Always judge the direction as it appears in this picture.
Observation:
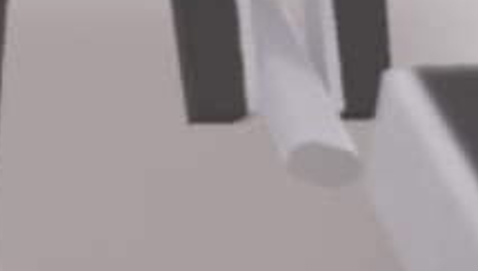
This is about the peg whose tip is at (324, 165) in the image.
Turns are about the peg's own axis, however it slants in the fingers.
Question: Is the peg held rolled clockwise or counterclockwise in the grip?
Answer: clockwise
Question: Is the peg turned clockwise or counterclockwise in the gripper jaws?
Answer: clockwise
